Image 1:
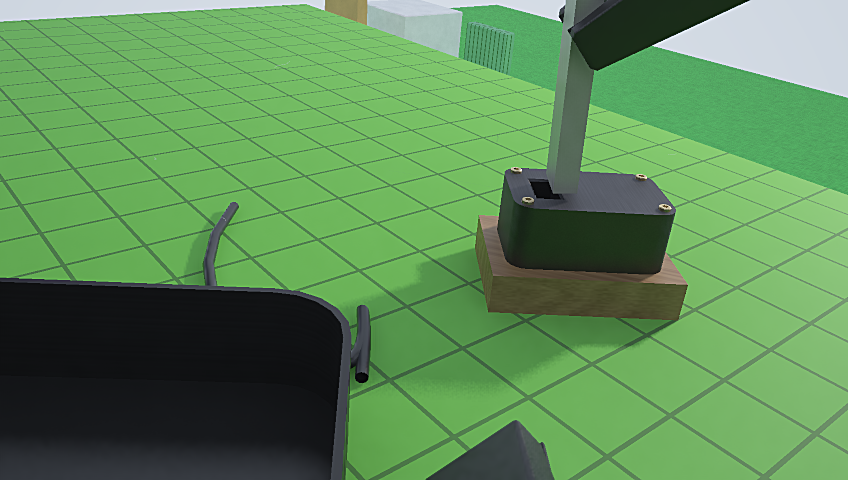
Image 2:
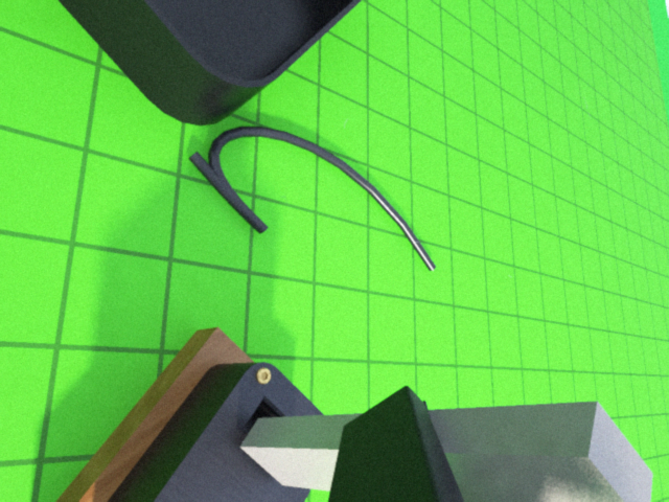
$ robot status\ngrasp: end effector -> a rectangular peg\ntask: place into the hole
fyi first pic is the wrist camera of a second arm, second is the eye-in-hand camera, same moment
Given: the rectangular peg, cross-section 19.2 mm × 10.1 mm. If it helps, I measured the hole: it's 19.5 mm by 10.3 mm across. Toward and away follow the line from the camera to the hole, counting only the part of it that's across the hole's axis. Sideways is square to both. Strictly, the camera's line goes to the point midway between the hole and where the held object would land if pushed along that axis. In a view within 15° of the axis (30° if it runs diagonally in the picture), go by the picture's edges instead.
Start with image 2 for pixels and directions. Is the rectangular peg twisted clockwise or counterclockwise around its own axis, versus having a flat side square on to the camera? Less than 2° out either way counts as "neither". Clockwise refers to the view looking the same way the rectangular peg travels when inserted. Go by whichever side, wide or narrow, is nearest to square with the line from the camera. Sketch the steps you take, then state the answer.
Across its tip, its midline runs from (261, 466) to (279, 437)
Square to the camera, that would run from (269, 469) to (271, 434)
So it's rolled about 33° clockwise
=> clockwise
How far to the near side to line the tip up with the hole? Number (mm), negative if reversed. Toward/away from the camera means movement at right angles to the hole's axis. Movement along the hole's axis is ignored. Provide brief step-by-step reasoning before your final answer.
Image 2: tip at (270, 451), hole at (276, 432)
Image 1: tip at (561, 183), hole at (545, 188)
Let g be the gap along the axis, d the offset away from image 2's camera, and s the offset downward in image 2
s ≈ 5.8 mm
In image 2 it looks -0.7 mm out along the axis: 0.56 g + 0.83 d - 0.02 s = -0.7
In image 1 it looks 3.3 mm out along the axis: 0.93 g + 0.29 d + 0.24 s = 3.3
Solving: g = 2.9 mm, d = -2.6 mm
=> -2.6
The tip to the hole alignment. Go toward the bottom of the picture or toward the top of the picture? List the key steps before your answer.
Tip at (270, 451), hole at (276, 432)
Gap along the axis ≈ 2.9 mm
Pushed straight in, it lands at (265, 450)
Its miss has a component of 19.8 px toward the bottom of the picture
Scale that way ≈ 3.4 px/mm
Offset = 19.8 / 3.4 = 5.8 mm
=> up
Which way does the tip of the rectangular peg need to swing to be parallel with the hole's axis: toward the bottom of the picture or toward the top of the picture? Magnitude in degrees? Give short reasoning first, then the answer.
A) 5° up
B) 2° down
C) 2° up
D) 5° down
Tip at (270, 451)
50 mm back along its center line: (383, 456)
If it were straight, that would be at (386, 475)
The difference has a component of 18.4 px toward the top of the picture
At about 4.57 px/mm, that's 18.4 / 4.57 = 4.0 mm
Its tail end leans asin(4.0 / 50) = 5° that way, so its tip points toward the bottom of the picture
=> A
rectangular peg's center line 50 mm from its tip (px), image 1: (575, 68)
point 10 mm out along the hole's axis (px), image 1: (549, 166)
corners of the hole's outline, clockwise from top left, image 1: (529, 179), (553, 180), (562, 198), (537, 197)
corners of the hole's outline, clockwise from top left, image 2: (265, 400), (303, 436), (286, 464), (246, 428)
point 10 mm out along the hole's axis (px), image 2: (294, 435)
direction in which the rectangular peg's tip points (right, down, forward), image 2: [-0.63, 0.27, 0.73]
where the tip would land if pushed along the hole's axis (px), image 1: (560, 189)
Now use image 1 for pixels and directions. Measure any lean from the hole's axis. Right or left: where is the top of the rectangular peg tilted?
left
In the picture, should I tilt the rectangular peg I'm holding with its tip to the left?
Yes
